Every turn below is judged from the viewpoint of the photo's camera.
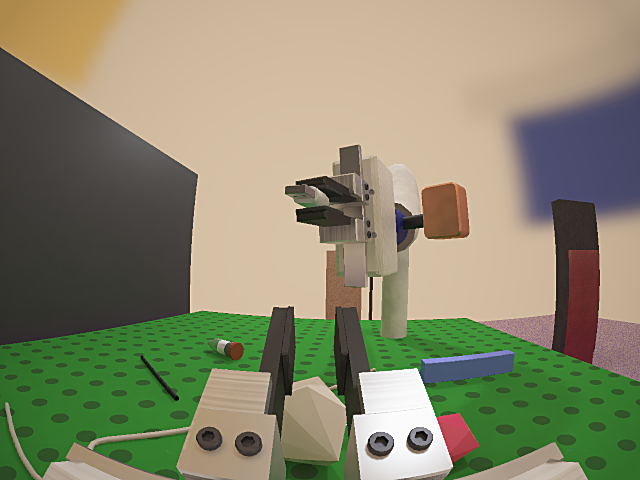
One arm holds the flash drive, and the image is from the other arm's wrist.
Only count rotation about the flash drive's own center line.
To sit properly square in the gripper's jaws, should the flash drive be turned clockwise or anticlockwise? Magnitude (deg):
anticlockwise, 4 degrees
